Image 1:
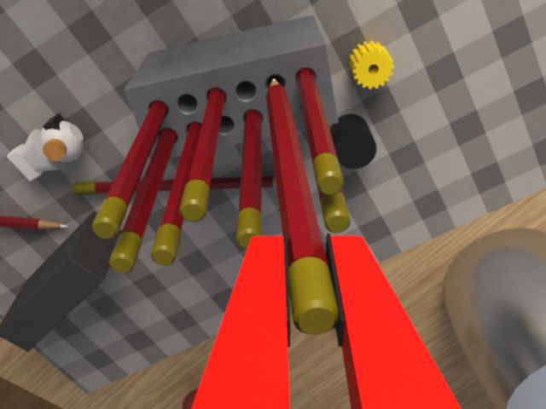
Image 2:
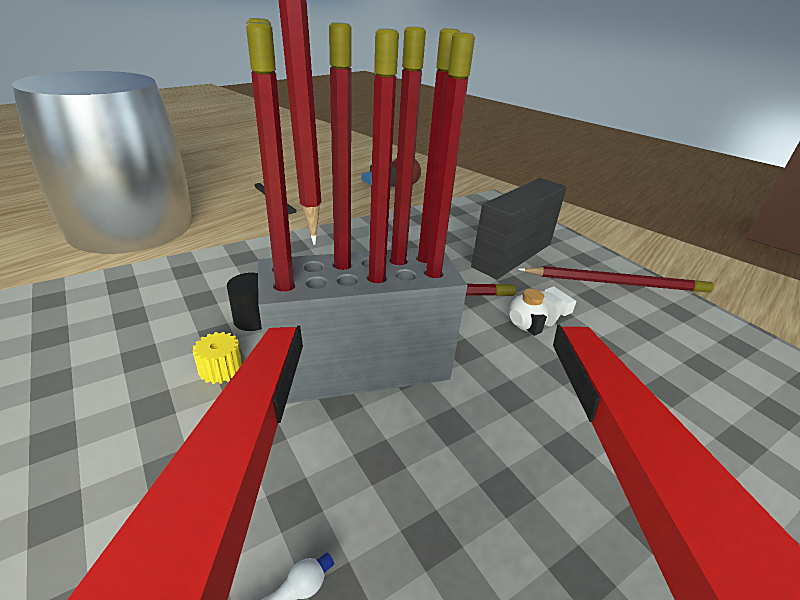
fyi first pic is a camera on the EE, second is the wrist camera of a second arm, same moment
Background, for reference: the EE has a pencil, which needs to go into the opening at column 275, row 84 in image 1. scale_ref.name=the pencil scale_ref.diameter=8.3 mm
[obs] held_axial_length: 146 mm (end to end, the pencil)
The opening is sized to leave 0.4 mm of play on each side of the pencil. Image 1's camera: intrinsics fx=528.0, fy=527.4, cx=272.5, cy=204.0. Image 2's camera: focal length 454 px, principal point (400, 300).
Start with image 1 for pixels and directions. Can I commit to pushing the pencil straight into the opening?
No. Move the pencil 0.0006 m right and 0.0107 m away from the camera. Then guide it straight in.

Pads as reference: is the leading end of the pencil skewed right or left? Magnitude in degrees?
Left, 3 deg
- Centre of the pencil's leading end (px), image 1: (273, 80)
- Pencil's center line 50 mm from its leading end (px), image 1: (281, 123)
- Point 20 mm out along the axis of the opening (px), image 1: (276, 99)
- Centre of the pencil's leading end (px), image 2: (314, 244)
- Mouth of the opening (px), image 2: (316, 282)
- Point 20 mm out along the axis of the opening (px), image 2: (314, 244)
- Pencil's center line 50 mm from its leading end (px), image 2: (303, 117)
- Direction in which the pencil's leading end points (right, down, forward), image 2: [-0.04, 0.80, 0.60]
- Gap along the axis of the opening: 0.0257 m
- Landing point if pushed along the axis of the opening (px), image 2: (317, 295)
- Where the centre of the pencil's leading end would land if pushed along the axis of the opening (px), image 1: (272, 62)
